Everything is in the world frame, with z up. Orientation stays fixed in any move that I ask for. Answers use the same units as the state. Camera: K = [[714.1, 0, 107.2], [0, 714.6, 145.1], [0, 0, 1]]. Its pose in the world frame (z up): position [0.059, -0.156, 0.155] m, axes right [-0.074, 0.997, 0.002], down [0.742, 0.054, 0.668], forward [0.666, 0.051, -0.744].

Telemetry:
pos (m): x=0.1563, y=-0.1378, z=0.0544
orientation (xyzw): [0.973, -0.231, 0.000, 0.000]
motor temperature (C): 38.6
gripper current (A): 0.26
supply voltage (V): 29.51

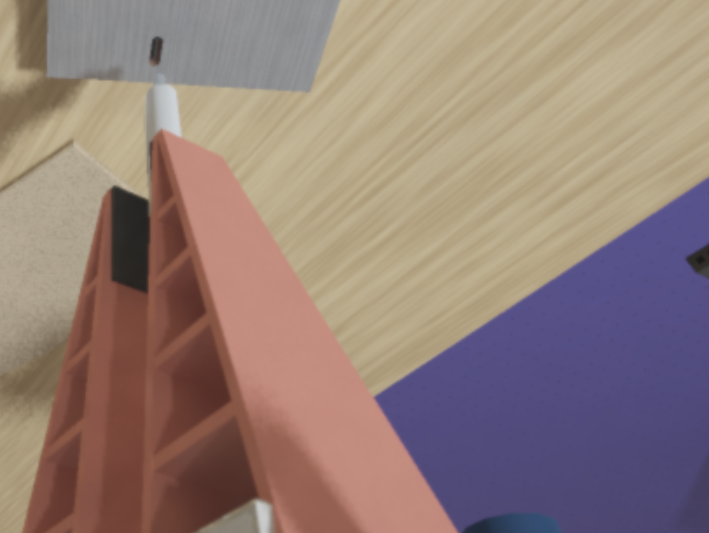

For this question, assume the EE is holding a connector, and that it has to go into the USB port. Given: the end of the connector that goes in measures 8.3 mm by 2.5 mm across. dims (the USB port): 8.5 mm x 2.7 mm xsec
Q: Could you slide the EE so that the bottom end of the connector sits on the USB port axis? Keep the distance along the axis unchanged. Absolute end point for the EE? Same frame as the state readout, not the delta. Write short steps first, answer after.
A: Now at x=0.1563, y=-0.1378, z=0.0544
Move by x=-0.0014, y=0.0000, z=0.0000
x: 0.1563 - 0.0014 = 0.1549
y: -0.1378 + 0.0000 = -0.1378
z: 0.0544 + 0.0000 = 0.0544
So: x=0.1549, y=-0.1378, z=0.0544

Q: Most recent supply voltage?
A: 29.51 V

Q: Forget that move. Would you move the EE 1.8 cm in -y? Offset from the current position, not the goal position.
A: x=0.0000, y=-0.0180, z=0.0000
